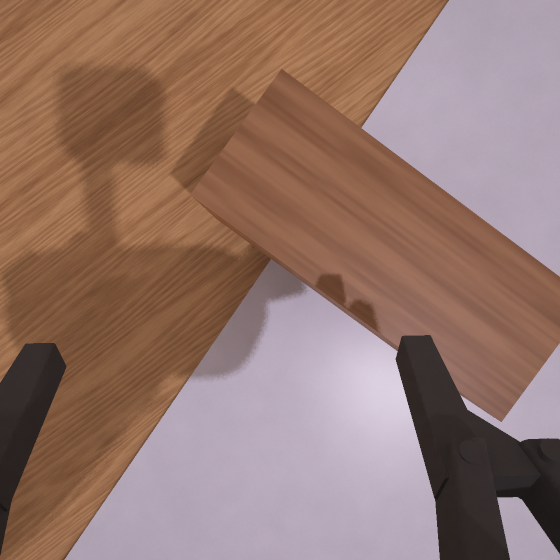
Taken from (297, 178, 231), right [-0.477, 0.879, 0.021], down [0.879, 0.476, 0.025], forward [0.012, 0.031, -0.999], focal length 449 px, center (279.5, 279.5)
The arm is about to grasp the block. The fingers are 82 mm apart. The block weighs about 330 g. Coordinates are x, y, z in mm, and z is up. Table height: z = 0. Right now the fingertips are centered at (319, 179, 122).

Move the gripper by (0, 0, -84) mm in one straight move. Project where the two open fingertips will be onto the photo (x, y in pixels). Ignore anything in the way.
(152, 317) and (343, 314)

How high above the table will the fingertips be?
38 mm

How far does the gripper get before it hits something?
About 43 mm

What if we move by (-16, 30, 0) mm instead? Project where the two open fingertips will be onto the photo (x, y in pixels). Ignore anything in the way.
(200, 356) and (532, 349)

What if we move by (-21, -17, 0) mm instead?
(38, 246) and (378, 241)

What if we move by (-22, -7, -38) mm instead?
(128, 262) and (379, 258)

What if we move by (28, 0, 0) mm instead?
(6, 456) and (343, 448)

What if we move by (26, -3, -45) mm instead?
(77, 392) and (316, 386)

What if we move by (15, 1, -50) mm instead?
(110, 368) and (341, 363)

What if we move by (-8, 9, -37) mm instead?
(151, 324) and (402, 319)
